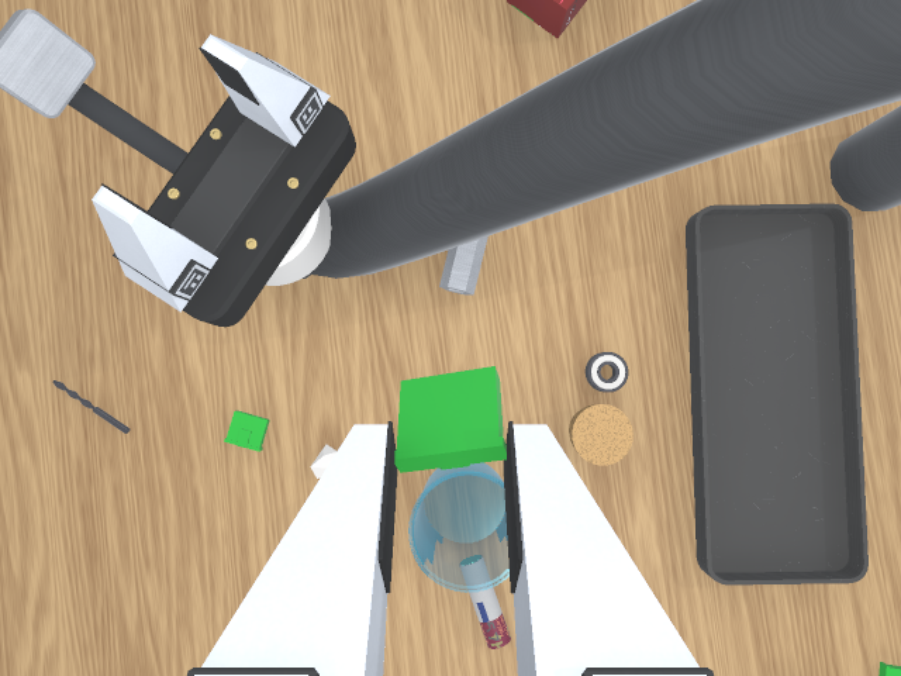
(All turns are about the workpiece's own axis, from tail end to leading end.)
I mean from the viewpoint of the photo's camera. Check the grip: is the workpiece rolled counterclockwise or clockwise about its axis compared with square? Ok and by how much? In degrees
14.8° counterclockwise
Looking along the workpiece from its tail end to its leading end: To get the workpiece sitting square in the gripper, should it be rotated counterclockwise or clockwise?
clockwise
